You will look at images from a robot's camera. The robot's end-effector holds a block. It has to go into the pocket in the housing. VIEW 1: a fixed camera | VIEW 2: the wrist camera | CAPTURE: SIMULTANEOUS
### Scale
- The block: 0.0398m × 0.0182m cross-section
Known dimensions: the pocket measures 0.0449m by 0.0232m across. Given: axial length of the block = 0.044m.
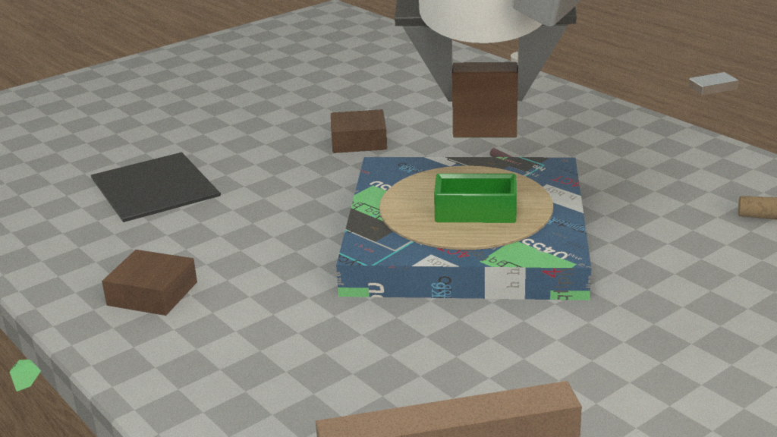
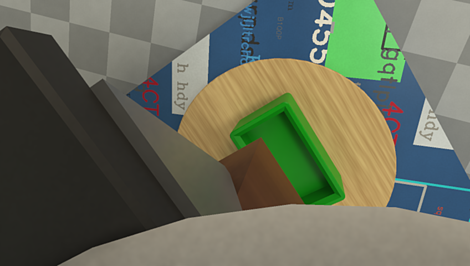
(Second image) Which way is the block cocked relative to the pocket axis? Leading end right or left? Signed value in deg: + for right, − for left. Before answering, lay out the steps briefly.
Leading end at (270, 195)
10 mm back along its center line: (266, 211)
If it were straight, that would be at (266, 211)
The difference has a component of 0.0 px right
At about 3.17 px/mm, that's 0.0 / 3.17 = 0.0 mm
Its tail end leans asin(0.0 / 10) = 0° that way
So: 0
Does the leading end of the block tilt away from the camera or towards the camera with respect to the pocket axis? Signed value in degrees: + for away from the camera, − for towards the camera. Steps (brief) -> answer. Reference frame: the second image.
Leading end at (270, 195)
10 mm back along its center line: (266, 211)
If it were straight, that would be at (266, 211)
The difference has a component of 0.0 px towards the camera
At about 2.71 px/mm, that's 0.0 / 2.71 = 0.0 mm
Its tail end leans asin(0.0 / 10) = 0° that way
So: 0
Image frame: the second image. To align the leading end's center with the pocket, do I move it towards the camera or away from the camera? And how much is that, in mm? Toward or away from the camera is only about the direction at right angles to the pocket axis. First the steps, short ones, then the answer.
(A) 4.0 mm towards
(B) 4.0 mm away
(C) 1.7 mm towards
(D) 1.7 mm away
The second image: leading end at (270, 195), pocket at (287, 166)
The first image: leading end at (484, 132), pocket at (475, 183)
Let g be the gap along the axis, d the offset away from the second image's camera, and s the offset to the right in the second image
s ≈ -4.4 mm
In the second image it looks 11.0 mm out along the axis: 0.41 g + 0.91 d + 0.03 s = 11.0
In the first image it looks 32.4 mm out along the axis: 0.89 g + 0.3 d - 0.34 s = 32.4
Solving: g = 36.1 mm, d = -4.0 mm
So: B
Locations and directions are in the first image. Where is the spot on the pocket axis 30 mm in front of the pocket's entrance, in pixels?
(475, 141)
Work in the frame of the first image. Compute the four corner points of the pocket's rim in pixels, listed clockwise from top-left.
(441, 175), (510, 175), (510, 192), (440, 191)
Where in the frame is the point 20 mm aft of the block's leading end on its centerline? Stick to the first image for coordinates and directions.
(484, 102)
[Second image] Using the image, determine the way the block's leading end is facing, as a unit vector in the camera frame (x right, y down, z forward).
[0.21, -0.31, 0.93]
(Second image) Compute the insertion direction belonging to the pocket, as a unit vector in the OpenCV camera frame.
[0.21, -0.31, 0.93]
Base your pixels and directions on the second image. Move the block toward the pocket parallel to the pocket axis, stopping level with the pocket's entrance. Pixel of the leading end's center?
(278, 156)
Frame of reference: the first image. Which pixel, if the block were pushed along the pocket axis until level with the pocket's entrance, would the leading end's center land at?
(484, 183)
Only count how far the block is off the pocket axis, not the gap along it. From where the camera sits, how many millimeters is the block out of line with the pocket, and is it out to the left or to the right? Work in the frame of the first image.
5.9 mm, to the right
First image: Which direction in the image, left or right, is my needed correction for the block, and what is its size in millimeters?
Left, 5.9 mm
